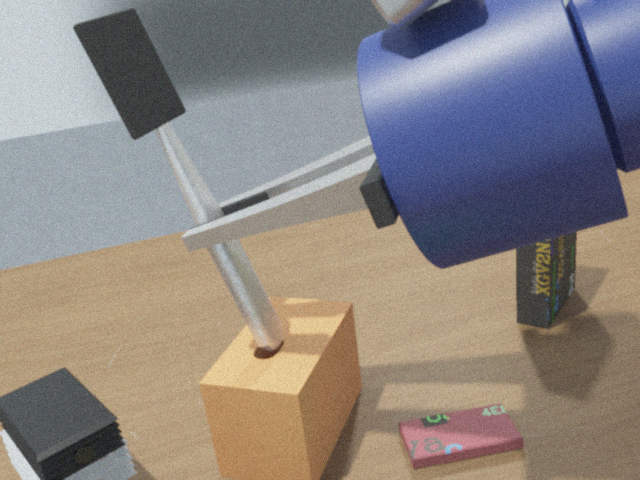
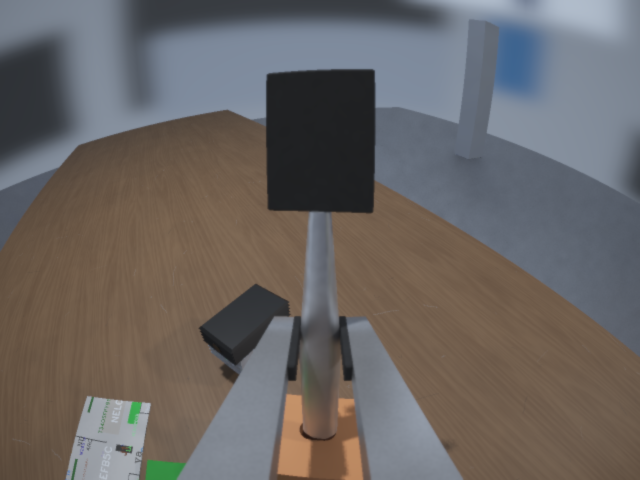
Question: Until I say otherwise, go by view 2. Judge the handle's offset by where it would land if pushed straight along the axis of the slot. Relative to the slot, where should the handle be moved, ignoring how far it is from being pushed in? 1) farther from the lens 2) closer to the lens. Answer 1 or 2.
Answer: 1

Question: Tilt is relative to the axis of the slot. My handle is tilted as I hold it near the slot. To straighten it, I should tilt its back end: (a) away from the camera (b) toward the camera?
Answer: b

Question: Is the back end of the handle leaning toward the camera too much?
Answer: No

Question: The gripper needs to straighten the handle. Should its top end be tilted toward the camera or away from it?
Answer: toward

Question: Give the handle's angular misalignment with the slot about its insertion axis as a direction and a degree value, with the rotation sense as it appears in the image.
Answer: clockwise 4 deg

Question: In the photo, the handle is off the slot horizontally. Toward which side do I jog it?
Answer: The left side

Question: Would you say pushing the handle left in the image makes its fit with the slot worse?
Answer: No

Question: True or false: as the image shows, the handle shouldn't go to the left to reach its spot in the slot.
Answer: False

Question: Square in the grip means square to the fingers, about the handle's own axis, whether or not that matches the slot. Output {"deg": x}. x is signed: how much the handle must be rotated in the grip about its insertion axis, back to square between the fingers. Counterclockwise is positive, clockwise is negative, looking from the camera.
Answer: {"deg": 8}
